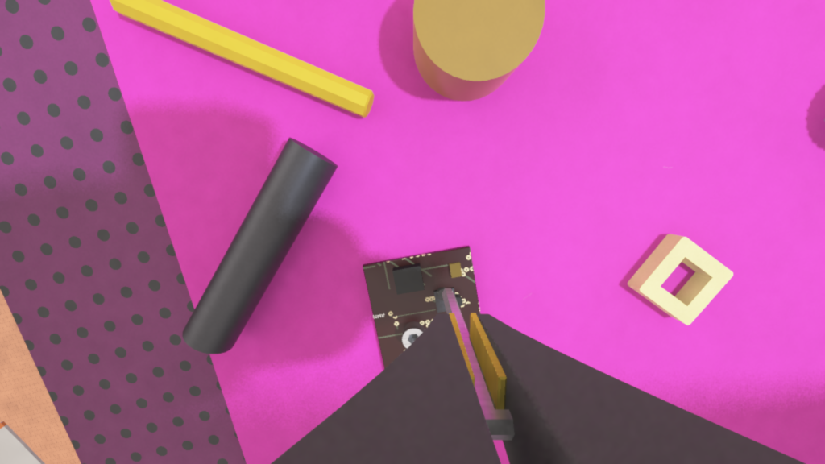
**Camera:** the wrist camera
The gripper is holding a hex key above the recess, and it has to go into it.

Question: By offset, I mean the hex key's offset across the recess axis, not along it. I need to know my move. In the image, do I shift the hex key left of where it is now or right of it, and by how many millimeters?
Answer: Left of it, 13 mm
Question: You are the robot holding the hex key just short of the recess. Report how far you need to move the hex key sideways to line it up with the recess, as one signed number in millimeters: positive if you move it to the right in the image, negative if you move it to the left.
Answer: -13 mm
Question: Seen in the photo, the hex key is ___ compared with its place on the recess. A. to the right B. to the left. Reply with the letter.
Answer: A
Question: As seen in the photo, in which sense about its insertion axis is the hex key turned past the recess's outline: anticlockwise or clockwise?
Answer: clockwise
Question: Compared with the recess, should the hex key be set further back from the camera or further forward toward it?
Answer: Further back
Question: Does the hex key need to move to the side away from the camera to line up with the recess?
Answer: Yes
